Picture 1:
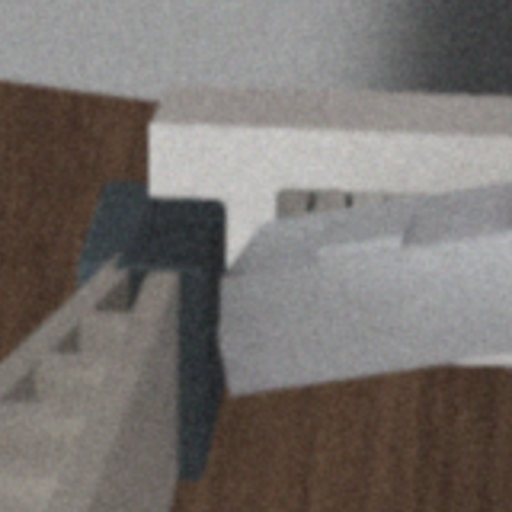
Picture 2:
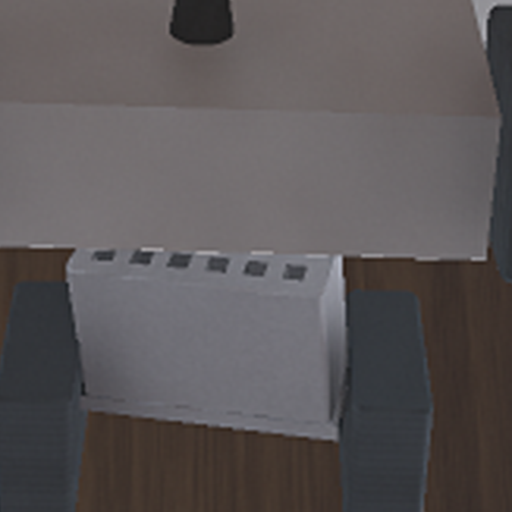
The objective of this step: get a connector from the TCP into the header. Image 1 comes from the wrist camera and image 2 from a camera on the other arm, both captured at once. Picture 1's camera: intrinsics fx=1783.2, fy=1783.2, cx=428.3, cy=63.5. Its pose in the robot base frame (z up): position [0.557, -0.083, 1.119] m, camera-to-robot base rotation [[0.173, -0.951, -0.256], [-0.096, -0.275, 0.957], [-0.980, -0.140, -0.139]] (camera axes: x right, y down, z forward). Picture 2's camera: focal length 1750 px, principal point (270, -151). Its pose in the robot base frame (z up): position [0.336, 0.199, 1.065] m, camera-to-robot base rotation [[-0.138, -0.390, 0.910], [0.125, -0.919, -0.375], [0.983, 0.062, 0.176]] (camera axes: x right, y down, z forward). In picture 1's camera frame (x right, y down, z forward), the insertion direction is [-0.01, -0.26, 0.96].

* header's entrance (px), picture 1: (403, 239)
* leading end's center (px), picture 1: (396, 251)
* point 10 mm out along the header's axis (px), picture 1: (403, 273)
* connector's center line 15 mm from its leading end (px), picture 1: (378, 298)
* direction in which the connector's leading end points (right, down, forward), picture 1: [0.10, -0.20, 0.98]
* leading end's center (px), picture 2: (203, 250)
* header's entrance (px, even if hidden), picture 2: (197, 166)
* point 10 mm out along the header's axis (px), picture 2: (195, 247)
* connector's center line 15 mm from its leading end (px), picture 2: (215, 356)
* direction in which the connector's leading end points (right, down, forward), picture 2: [-0.07, -0.89, -0.44]
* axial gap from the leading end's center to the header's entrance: 12.8 mm
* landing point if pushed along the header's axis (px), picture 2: (206, 148)
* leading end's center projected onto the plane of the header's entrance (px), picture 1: (397, 209)

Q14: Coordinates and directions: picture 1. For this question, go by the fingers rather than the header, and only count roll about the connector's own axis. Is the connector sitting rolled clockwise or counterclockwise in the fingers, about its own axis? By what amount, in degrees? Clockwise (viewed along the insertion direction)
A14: counterclockwise, 14°

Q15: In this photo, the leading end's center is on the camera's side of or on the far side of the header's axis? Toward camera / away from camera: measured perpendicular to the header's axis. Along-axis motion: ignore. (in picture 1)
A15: camera's side

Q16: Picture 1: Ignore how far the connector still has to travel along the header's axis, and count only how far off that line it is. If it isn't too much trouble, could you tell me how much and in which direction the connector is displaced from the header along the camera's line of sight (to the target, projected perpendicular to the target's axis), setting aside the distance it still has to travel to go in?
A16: 3.5 mm toward the camera

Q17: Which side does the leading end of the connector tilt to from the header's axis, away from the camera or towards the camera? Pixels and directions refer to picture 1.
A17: away

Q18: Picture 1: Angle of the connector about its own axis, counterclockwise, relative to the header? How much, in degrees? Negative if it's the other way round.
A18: 14

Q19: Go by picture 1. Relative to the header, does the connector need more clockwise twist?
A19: Yes.

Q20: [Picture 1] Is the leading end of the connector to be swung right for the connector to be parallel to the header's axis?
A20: no

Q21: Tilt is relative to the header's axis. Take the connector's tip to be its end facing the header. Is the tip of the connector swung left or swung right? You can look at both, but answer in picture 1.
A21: It's swung right.

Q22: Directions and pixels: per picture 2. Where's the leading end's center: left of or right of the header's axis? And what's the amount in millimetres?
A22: right, 0.9 mm
